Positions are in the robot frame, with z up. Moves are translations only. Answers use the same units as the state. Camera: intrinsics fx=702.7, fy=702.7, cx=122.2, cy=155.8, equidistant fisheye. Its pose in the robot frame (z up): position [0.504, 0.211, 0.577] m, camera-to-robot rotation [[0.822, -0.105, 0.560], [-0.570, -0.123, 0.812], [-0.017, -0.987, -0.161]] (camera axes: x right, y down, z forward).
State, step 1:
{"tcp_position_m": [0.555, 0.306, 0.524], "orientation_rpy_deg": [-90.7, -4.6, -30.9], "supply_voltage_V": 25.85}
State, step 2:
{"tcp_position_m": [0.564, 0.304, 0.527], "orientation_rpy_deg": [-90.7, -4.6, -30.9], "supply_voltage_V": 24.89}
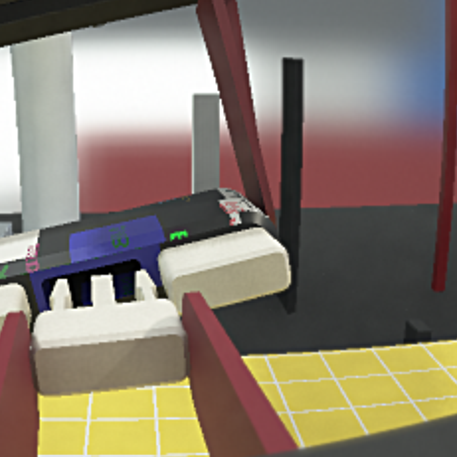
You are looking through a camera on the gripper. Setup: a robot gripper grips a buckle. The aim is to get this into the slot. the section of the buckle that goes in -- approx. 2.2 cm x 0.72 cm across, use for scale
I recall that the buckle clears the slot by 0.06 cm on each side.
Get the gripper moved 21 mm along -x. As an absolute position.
[0.543, 0.304, 0.527]
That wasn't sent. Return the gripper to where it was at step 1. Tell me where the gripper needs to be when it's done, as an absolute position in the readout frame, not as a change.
[0.555, 0.306, 0.524]
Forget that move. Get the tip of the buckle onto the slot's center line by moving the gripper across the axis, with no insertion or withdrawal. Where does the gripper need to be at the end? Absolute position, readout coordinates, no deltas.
[0.562, 0.305, 0.527]
